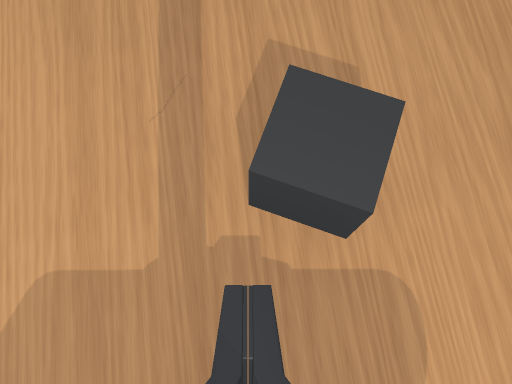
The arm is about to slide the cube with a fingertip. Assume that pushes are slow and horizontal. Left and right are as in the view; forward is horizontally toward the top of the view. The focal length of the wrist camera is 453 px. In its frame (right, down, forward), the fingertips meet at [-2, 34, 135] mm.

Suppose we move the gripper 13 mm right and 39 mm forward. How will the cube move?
It slides, and turns clockwise by about 10° (seen from above).
